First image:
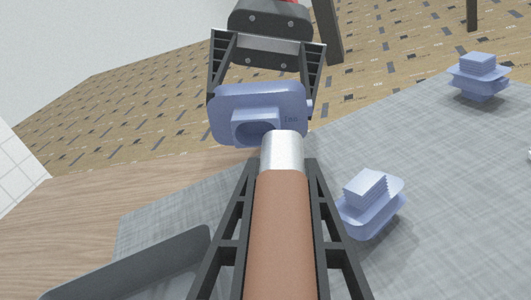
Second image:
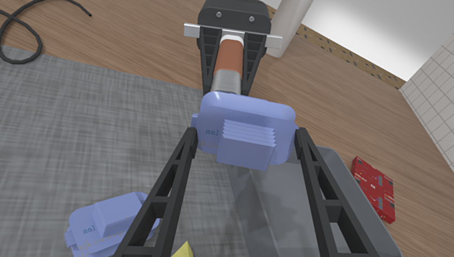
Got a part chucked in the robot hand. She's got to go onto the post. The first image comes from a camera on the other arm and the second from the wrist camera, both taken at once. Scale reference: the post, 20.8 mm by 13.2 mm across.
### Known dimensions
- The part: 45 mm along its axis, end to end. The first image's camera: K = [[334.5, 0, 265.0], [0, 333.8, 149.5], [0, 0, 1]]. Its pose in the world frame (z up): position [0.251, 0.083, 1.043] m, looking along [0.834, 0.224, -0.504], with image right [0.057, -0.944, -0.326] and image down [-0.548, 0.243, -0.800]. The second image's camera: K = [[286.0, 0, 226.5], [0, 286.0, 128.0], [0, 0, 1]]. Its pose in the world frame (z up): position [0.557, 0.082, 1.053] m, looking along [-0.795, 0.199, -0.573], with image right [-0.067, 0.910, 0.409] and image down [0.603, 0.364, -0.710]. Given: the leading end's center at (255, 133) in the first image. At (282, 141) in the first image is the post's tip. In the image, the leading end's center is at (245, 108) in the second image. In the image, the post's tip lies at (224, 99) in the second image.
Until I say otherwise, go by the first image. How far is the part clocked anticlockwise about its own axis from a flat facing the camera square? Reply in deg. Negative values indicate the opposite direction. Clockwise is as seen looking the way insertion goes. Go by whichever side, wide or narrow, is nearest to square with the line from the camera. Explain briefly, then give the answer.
Across its leading end, its midline runs from (232, 135) to (279, 132)
Square to the camera, that would run from (232, 130) to (279, 137)
So it's rolled about 13° clockwise
Final answer: -13

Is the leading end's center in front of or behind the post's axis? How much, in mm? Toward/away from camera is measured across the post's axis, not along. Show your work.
The first image: leading end at (255, 133), post at (282, 141)
The second image: leading end at (245, 108), post at (224, 99)
Let g be the gap along the axis, d the offset away from the first image's camera, and s the offset to the right in the first image
s ≈ -14.0 mm
In the first image it looks 3.7 mm out along the axis: 0.54 g - 0.84 d - 0.06 s = 3.7
In the second image it looks 3.6 mm out along the axis: 0.51 g + 0.86 d + 0.07 s = 3.6
Solving: g = 7.1 mm, d = 1.1 mm
Final answer: 1.1 mm behind

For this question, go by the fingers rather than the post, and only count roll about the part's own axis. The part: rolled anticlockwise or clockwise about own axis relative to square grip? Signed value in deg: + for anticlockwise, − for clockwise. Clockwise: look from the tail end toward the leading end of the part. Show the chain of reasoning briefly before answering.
Across its leading end, its midline runs from (232, 135) to (279, 132)
Square in the fingers, that would run from (232, 130) to (279, 137)
So it's rolled about 13° clockwise
Final answer: -13

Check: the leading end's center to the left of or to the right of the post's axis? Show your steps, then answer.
Leading end at (255, 133), post at (282, 141)
Gap along the axis ≈ 7.1 mm
Pushed straight on, it lands at (254, 141)
Its miss has a component of 27.5 px to the left
Scale that way ≈ 1.96 px/mm
Offset = 27.5 / 1.96 = 14.0 mm
Final answer: left

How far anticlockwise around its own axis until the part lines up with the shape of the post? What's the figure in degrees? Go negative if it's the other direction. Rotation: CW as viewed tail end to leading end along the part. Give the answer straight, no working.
4

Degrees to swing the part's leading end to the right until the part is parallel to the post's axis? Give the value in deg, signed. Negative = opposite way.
0

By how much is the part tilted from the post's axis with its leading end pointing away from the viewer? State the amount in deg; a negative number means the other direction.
0
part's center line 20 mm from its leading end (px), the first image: (258, 115)
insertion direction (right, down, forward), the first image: [-0.05, 0.57, -0.82]
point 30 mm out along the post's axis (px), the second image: (221, 126)
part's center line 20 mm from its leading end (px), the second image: (245, 126)
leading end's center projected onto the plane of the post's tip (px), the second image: (245, 102)
